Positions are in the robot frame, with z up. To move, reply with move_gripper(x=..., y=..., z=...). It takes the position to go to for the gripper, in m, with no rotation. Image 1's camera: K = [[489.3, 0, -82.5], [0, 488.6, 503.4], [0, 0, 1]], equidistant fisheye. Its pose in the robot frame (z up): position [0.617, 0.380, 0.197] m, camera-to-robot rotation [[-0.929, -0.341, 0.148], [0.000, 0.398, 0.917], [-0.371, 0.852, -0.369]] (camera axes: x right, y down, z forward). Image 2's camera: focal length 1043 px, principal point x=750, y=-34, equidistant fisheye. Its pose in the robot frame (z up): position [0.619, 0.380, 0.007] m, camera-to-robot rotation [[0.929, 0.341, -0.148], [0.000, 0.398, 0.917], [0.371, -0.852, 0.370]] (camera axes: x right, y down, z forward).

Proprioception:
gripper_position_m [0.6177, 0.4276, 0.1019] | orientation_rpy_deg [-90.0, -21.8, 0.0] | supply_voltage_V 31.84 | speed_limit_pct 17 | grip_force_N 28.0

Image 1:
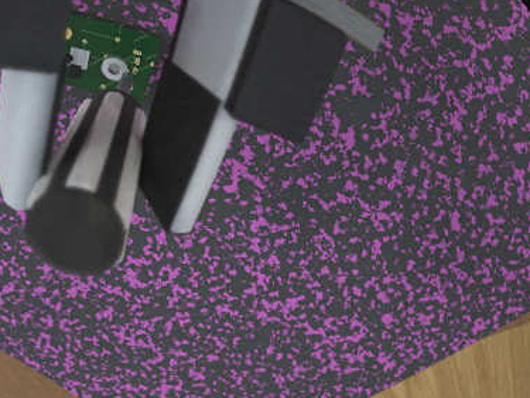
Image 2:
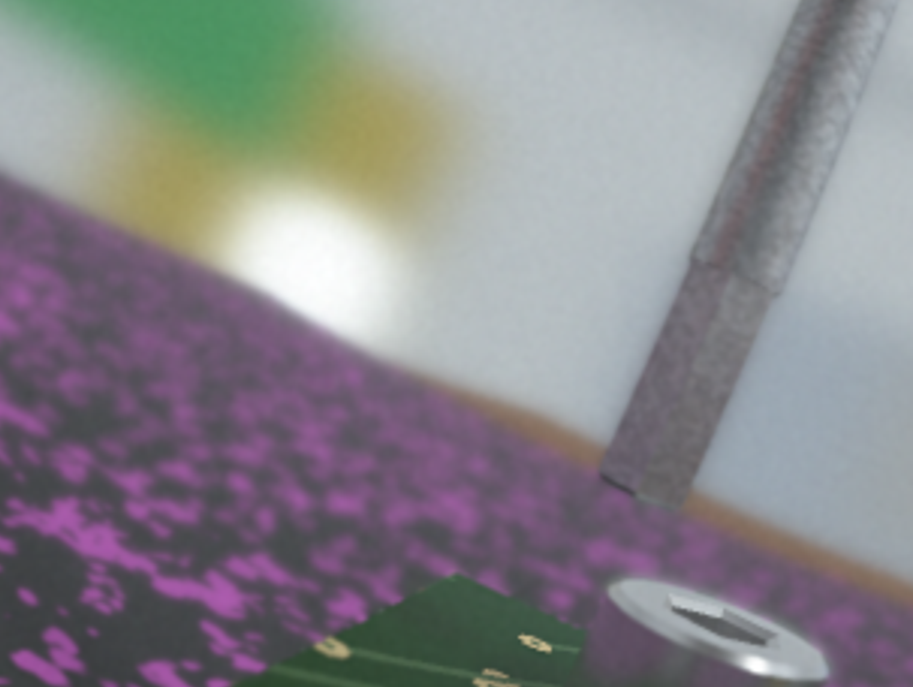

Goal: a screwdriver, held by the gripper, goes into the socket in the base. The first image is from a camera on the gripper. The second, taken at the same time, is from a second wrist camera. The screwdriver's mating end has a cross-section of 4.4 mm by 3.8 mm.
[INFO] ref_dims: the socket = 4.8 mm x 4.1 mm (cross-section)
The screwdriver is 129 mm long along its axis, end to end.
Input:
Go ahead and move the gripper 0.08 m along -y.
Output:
move_gripper(x=0.6177, y=0.3476, z=0.1019)
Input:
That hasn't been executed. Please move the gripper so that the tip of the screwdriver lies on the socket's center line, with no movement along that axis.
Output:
move_gripper(x=0.6229, y=0.4271, z=0.1019)
